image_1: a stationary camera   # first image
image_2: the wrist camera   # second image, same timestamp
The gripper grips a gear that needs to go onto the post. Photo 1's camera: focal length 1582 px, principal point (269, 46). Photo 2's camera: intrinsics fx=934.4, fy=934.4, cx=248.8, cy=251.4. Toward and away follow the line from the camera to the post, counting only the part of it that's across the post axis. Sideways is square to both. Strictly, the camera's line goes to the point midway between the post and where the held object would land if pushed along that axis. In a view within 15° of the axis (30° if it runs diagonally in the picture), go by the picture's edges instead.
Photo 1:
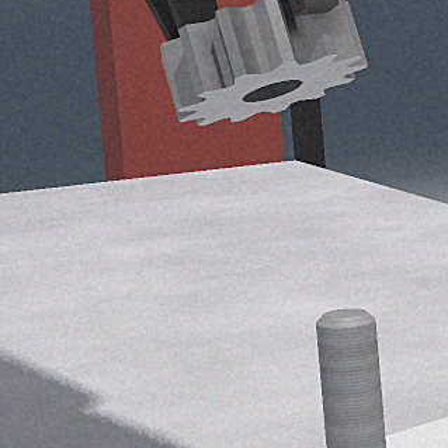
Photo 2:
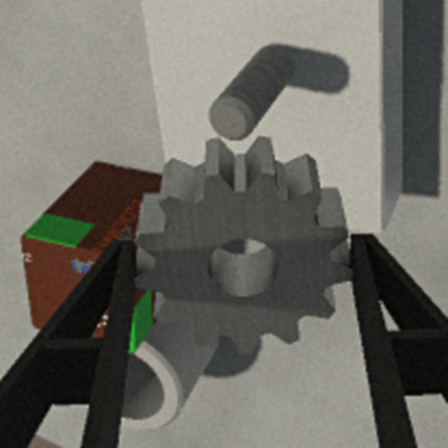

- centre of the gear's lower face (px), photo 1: (272, 91)
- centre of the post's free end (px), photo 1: (344, 313)
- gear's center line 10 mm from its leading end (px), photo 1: (255, 33)
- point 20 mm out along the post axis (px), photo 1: (333, 184)
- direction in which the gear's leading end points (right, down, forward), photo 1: [0.27, 0.93, -0.26]
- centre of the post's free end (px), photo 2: (229, 121)
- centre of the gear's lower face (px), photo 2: (242, 227)
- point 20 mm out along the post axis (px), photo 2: (189, 172)
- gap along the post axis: 34 mm
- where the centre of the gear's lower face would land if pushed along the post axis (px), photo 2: (304, 130)
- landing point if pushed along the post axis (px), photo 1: (290, 302)

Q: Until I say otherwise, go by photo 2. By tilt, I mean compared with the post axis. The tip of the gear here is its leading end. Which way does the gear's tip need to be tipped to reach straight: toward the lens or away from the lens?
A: Toward the lens, by 12°.

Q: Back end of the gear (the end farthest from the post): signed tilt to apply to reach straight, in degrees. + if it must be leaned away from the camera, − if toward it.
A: 12°

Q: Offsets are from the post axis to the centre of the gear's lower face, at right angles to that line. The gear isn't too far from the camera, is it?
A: No, it isn't.

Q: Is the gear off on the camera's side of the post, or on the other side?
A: the camera's side

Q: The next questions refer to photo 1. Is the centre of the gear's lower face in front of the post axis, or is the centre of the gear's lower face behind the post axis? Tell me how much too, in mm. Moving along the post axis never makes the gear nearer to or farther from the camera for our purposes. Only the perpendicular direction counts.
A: behind, 12 mm

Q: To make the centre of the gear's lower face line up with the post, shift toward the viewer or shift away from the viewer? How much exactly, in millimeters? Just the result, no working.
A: toward, 12 mm
